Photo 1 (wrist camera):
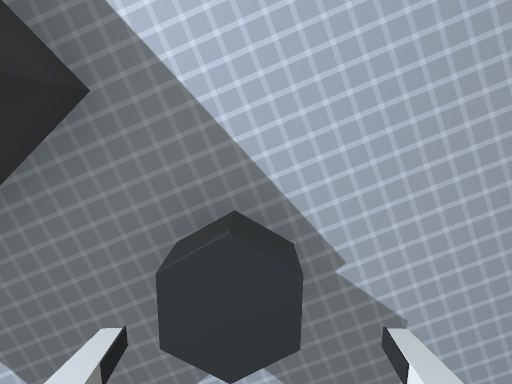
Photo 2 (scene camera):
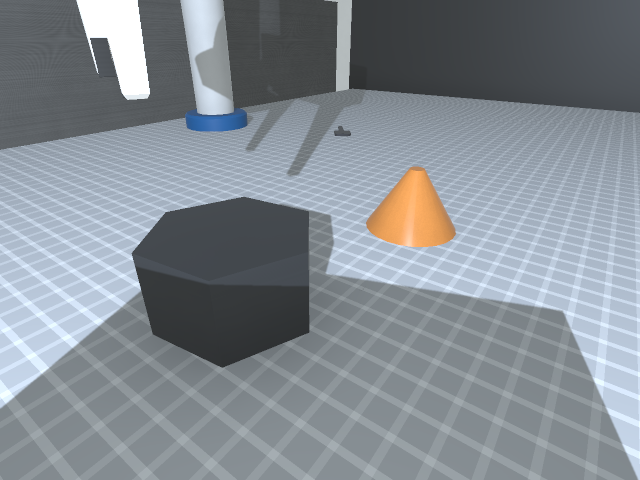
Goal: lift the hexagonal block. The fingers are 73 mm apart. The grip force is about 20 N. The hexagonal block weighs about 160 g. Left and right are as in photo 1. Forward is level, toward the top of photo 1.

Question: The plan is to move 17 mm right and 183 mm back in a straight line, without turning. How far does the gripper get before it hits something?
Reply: All the way
